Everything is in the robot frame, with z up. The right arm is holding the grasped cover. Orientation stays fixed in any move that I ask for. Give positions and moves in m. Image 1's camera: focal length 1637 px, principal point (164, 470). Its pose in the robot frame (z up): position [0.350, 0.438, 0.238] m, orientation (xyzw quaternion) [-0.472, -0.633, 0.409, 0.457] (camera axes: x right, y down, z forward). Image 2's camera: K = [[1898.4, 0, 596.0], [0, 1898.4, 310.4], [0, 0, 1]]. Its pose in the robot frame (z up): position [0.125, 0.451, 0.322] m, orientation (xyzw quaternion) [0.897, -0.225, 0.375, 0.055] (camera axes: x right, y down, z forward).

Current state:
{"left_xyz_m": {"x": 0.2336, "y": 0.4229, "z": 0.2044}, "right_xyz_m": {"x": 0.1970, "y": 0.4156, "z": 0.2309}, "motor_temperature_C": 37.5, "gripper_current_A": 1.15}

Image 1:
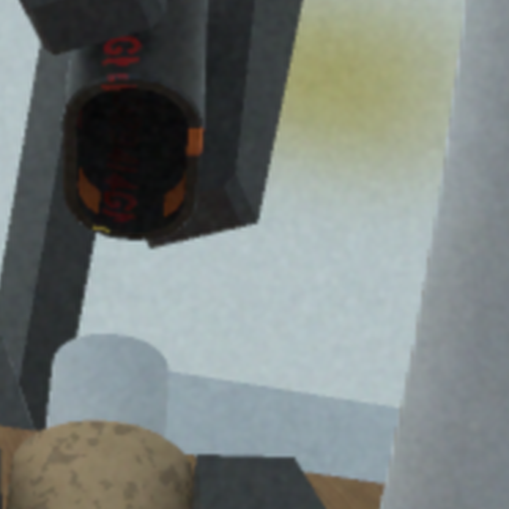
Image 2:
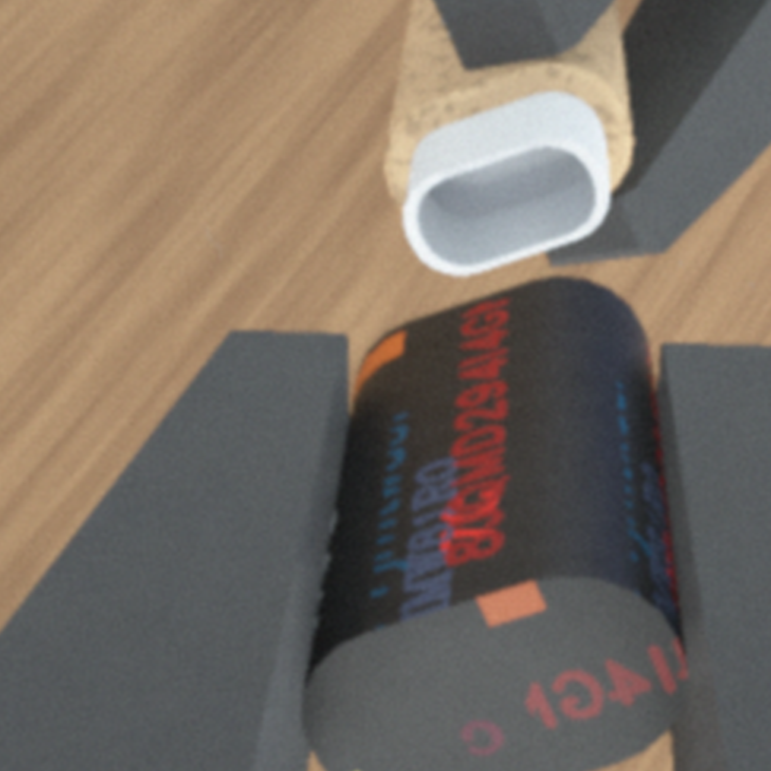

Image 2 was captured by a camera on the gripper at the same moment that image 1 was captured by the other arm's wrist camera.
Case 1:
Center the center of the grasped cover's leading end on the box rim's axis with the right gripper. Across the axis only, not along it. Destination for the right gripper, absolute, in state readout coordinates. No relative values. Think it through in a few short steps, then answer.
Now at {"x": 0.1970, "y": 0.4156, "z": 0.2309}
Move by {"x": -0.0002, "y": -0.0002, "z": -0.0003}
x: 0.1970 - 0.0002 = 0.1968
y: 0.4156 - 0.0002 = 0.4154
z: 0.2309 - 0.0003 = 0.2306
Final answer: {"x": 0.1968, "y": 0.4154, "z": 0.2306}
